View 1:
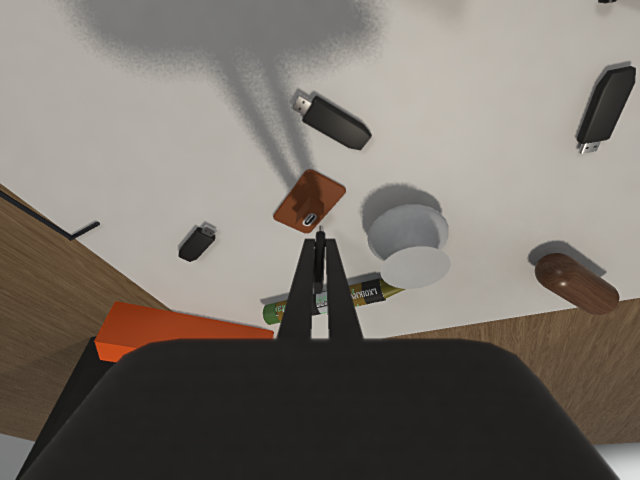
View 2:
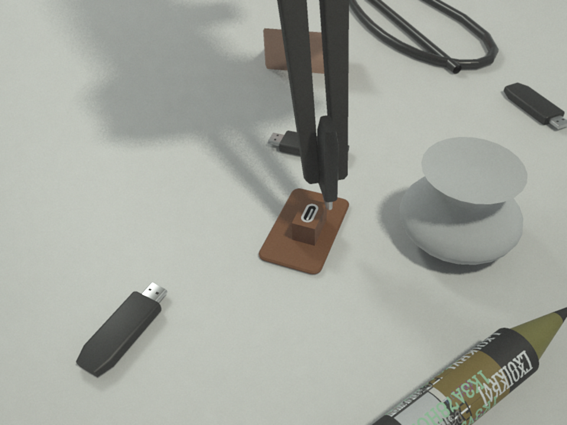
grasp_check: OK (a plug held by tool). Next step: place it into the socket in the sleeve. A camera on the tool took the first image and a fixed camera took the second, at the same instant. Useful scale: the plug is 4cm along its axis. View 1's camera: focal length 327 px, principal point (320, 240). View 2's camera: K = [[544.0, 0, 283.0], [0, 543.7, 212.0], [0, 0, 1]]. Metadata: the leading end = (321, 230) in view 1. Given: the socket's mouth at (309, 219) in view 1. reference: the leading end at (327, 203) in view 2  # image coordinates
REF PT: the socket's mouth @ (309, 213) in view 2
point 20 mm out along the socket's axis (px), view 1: (308, 245)
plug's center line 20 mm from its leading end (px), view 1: (319, 256)
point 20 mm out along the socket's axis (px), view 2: (309, 177)
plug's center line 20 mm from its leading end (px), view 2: (327, 166)
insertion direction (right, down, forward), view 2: [0.03, 0.70, 0.71]
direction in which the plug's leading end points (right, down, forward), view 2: [0.06, 0.68, 0.73]
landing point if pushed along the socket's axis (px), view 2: (327, 213)
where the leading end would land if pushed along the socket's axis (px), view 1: (321, 222)

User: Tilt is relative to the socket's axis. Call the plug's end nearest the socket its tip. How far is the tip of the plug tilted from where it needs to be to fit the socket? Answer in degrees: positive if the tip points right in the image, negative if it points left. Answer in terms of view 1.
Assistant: +2°

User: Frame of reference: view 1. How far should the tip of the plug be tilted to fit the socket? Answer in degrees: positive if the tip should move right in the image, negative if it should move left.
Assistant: -2°

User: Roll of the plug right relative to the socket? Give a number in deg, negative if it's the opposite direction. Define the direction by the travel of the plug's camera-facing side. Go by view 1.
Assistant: -32

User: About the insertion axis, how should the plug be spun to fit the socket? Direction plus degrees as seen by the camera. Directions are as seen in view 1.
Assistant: CW 32°

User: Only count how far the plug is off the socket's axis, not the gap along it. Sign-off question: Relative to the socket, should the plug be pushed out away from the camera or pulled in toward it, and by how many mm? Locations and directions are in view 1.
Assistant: In toward the camera, 1.8 mm

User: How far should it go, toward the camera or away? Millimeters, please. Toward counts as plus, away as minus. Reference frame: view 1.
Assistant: +1.8 mm

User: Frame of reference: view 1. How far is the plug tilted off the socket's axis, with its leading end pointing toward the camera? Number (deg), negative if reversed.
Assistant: 1
